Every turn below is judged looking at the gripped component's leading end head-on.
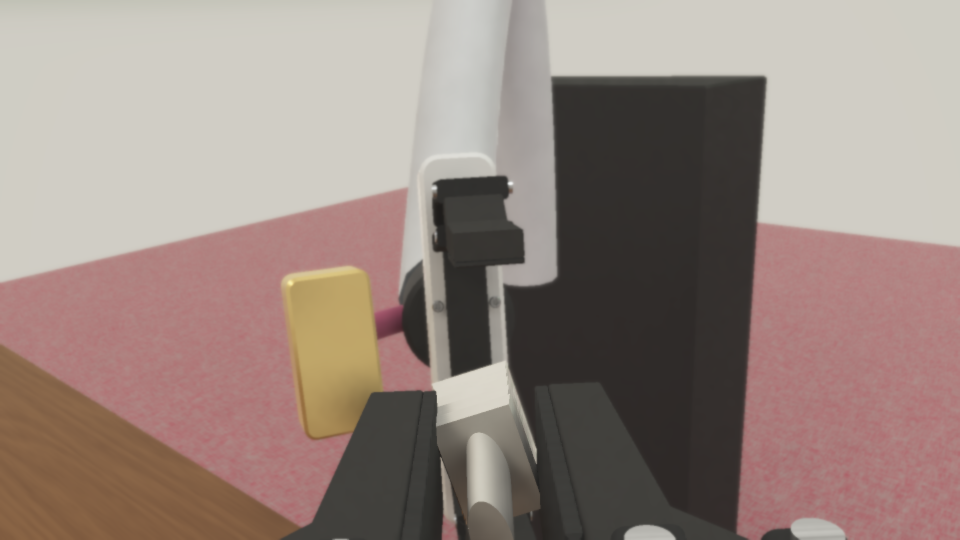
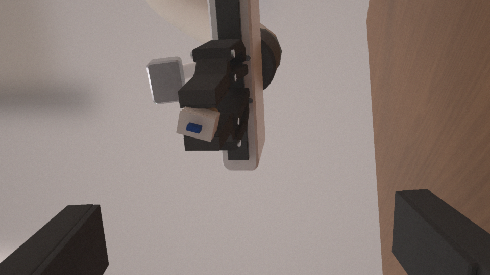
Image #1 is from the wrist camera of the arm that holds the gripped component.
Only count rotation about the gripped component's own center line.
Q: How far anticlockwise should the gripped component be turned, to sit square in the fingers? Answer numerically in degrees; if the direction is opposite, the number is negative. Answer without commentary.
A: 15.9
